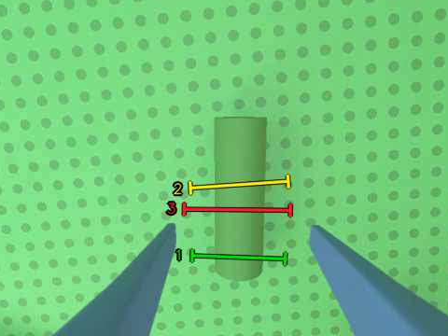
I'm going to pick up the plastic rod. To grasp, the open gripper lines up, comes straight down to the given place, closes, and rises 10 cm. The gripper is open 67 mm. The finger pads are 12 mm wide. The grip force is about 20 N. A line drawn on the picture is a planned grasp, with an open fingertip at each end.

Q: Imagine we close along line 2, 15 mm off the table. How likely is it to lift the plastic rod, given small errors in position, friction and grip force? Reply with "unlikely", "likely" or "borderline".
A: likely
